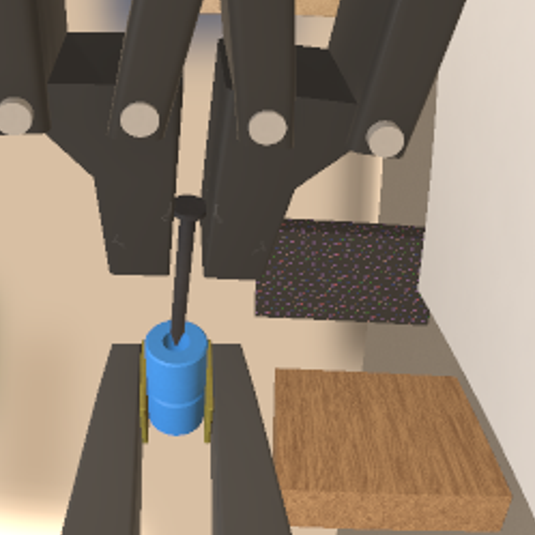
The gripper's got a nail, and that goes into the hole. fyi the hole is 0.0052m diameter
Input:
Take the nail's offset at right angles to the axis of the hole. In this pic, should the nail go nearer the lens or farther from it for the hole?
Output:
Farther

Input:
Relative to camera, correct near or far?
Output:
Far

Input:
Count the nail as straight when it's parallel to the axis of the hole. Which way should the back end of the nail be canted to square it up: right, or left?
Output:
It should be canted left.

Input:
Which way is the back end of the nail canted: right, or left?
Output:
It's canted right.
